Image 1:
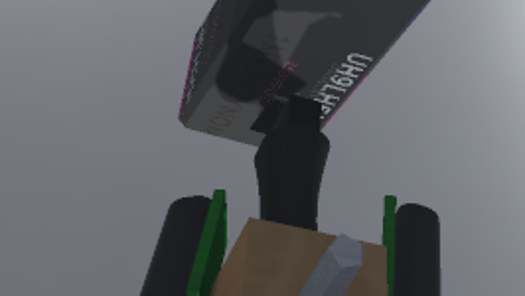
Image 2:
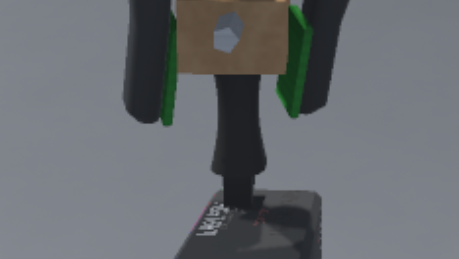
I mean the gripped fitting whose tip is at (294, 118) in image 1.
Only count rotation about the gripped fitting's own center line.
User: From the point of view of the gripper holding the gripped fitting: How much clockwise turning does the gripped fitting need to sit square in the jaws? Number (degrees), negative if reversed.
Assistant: -21

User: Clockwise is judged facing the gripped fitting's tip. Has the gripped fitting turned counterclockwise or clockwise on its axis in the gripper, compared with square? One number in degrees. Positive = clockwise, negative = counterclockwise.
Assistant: -21

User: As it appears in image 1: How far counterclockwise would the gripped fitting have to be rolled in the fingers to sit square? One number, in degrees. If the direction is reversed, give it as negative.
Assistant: 21
